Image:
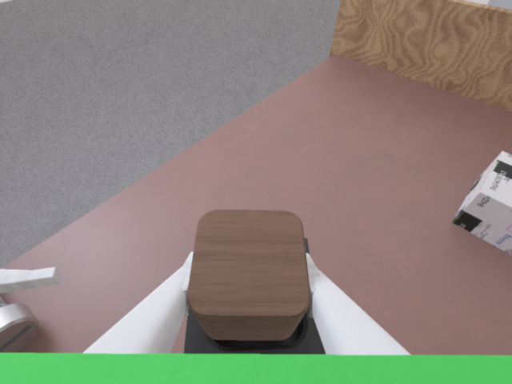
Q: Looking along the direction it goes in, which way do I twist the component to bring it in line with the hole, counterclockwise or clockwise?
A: Twist it 2° counterclockwise.
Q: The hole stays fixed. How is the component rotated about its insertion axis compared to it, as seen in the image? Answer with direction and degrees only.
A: clockwise 2 degrees
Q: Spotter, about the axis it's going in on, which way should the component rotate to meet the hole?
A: Counterclockwise
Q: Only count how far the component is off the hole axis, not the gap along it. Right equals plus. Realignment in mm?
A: 3 mm
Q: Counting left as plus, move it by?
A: -3 mm
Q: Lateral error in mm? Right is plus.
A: -3 mm
